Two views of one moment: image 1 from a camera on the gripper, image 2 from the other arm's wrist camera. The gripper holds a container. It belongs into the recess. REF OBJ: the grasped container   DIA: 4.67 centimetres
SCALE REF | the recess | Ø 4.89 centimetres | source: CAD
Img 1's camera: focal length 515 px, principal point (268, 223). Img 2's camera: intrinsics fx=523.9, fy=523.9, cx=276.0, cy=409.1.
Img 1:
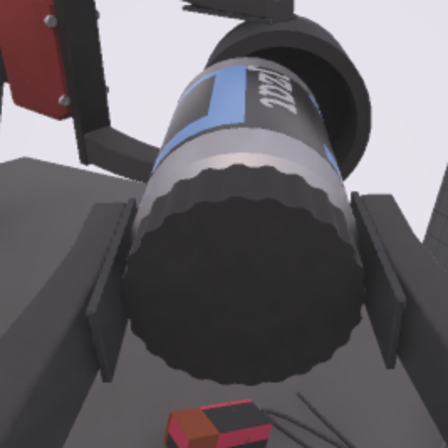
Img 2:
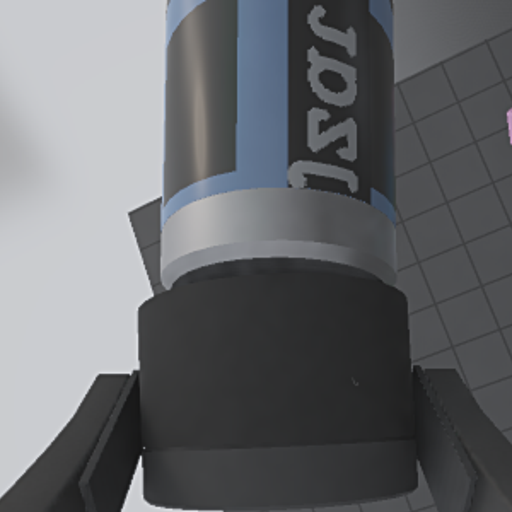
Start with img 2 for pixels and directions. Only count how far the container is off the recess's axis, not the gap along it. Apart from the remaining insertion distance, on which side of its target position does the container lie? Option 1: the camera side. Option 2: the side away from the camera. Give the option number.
1
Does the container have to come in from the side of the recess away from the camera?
No
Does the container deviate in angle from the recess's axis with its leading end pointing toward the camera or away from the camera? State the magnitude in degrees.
1 degree toward
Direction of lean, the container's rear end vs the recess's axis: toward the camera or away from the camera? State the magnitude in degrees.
1 degree away
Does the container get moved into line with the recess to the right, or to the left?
left
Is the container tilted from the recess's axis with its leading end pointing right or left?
Left
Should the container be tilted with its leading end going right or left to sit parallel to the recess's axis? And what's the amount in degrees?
3 degrees right
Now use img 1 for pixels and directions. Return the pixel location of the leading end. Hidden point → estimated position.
(247, 130)
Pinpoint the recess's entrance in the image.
(280, 126)
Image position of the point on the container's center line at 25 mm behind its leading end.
(247, 164)
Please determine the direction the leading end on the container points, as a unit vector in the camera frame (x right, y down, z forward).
[-0.03, -0.53, 0.85]
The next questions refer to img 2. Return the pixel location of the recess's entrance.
(272, 314)
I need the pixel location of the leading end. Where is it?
(278, 295)
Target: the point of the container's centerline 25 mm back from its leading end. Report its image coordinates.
(279, 176)
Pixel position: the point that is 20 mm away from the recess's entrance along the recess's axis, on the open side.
(268, 226)
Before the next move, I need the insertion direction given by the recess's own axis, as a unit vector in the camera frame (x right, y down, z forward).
[0.05, 1.00, -0.05]
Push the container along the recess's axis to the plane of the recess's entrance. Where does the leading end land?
(278, 302)
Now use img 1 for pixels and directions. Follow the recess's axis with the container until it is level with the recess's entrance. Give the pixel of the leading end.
(247, 129)
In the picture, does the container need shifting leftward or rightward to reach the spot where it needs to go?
It needs shifting rightward.
